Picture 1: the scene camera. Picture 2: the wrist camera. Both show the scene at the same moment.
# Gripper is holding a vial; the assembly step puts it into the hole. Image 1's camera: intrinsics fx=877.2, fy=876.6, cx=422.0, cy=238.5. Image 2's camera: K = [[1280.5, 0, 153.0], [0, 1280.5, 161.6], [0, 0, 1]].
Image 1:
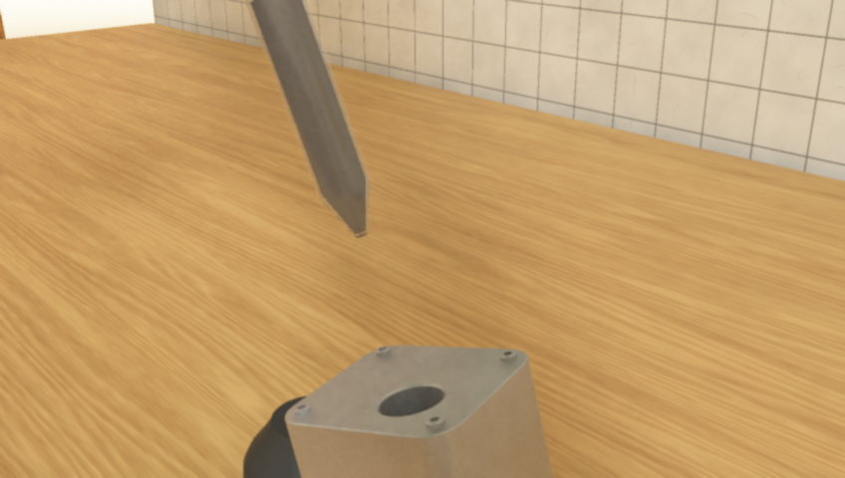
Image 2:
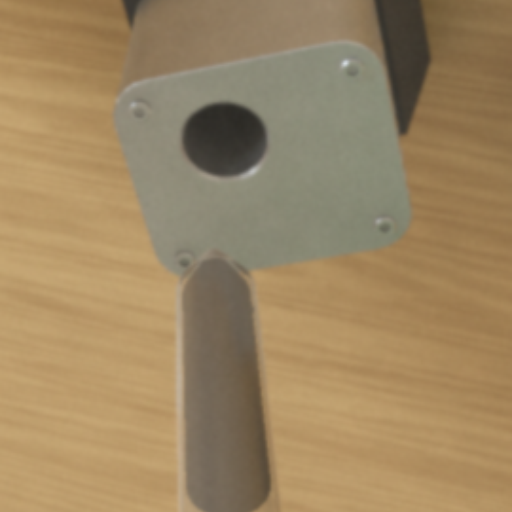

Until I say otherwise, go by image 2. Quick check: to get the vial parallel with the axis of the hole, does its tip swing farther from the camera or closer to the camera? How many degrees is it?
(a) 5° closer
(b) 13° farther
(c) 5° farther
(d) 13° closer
a

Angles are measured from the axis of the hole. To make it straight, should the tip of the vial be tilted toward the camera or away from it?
The tip should be tilted 5° toward the camera.

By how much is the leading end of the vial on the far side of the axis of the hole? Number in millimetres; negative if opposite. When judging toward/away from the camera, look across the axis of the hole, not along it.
-2.5

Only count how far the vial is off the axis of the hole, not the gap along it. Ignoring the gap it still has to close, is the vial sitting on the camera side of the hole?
Yes
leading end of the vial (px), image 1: (361, 235)
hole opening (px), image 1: (410, 399)
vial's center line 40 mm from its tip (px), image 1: (296, 57)
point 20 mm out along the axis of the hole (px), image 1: (390, 318)
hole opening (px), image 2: (224, 142)
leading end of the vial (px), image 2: (214, 256)
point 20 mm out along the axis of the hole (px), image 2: (220, 200)
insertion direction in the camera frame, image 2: [0.08, -0.50, 0.86]
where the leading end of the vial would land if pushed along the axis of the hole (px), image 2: (223, 130)
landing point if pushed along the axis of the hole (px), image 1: (403, 404)

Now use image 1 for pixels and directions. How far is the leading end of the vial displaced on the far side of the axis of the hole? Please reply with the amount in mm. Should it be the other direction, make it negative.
-1.7

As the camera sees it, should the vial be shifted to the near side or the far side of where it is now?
the far side
